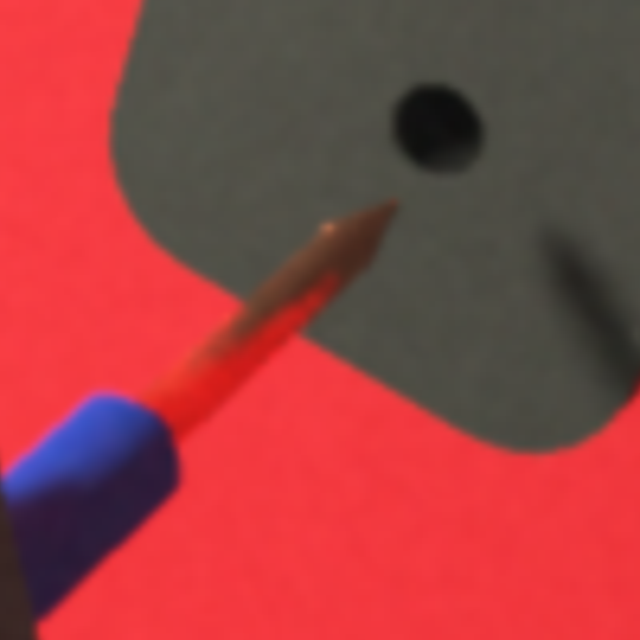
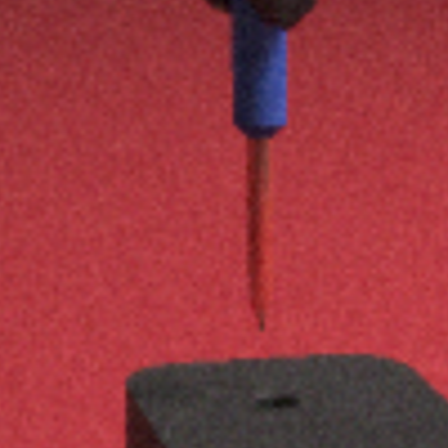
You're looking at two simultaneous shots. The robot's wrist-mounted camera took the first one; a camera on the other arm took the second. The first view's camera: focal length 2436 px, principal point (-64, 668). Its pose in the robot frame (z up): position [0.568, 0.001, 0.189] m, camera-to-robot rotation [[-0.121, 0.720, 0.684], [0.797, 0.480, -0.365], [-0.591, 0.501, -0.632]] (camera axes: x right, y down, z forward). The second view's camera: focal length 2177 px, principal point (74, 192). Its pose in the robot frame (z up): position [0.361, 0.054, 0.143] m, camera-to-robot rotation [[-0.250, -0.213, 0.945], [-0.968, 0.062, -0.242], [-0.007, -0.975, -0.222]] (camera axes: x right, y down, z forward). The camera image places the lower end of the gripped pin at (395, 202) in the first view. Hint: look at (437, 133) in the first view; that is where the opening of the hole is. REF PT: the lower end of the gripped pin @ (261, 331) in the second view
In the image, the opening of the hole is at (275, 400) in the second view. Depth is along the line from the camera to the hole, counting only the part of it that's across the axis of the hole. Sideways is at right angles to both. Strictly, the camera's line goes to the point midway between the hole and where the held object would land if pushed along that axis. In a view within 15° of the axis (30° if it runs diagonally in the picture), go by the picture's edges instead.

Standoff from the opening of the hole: 11.1 mm
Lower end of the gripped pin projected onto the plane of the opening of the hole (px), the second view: (260, 402)
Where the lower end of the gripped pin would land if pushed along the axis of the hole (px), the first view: (470, 142)
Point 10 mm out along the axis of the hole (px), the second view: (276, 336)
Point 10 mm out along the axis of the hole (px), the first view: (369, 186)
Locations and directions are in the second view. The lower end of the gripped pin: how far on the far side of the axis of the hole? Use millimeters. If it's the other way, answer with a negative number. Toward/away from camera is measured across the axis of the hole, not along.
-1.2
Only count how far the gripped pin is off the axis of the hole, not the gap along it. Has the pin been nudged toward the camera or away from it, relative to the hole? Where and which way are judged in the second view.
Toward it
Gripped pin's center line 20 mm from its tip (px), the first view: (227, 358)
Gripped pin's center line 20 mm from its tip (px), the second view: (260, 196)
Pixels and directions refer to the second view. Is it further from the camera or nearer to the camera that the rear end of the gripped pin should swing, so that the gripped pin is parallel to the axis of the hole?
Nearer
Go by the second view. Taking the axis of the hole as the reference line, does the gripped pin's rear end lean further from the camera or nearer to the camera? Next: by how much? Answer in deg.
9° further
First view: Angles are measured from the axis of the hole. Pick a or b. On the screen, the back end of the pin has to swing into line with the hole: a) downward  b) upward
b
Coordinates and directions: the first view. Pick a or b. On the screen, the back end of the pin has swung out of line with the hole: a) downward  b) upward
a
